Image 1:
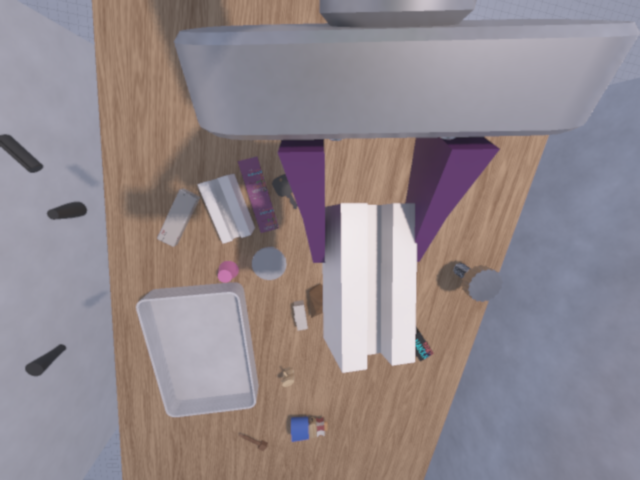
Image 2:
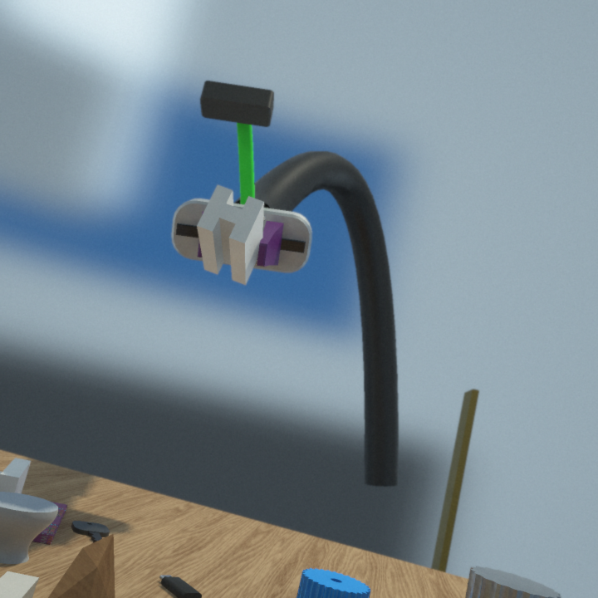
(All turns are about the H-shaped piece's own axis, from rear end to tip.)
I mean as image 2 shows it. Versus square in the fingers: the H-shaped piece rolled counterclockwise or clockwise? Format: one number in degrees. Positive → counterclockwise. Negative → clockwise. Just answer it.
-13
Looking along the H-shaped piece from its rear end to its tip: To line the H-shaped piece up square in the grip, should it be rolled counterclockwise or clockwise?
clockwise
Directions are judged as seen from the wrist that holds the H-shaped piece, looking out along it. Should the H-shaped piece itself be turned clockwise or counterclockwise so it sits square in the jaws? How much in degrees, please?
13 deg clockwise
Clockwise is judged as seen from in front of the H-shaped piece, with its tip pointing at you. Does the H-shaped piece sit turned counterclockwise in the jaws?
no
